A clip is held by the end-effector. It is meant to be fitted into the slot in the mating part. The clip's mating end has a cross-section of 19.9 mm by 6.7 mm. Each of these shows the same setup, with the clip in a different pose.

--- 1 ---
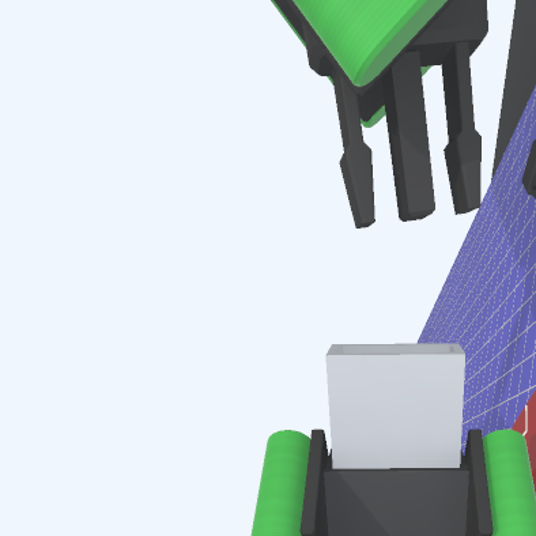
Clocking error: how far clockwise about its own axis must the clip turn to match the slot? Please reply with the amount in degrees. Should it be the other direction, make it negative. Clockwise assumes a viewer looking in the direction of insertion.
12
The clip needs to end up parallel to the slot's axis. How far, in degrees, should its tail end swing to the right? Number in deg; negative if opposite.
8
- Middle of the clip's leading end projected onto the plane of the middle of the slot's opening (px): (415, 355)

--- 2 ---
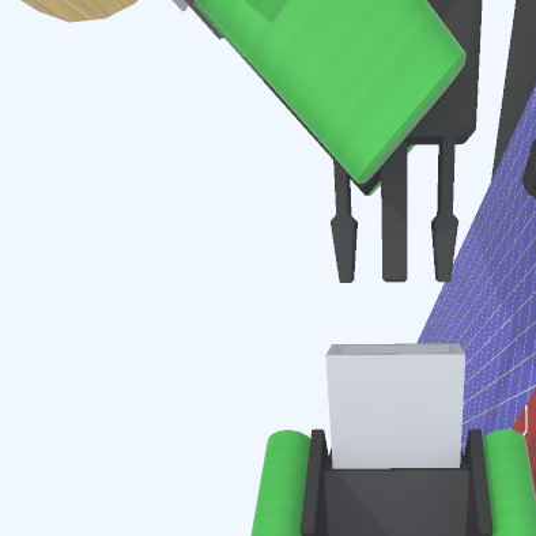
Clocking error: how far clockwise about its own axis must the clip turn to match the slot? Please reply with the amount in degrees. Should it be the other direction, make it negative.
0
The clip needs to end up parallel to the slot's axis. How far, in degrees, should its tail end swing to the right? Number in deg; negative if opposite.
0
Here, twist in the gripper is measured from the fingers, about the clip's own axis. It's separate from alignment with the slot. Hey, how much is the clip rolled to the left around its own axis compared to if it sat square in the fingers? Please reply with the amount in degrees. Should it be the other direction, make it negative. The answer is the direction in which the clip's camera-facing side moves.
0
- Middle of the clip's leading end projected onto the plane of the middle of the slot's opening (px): (395, 349)
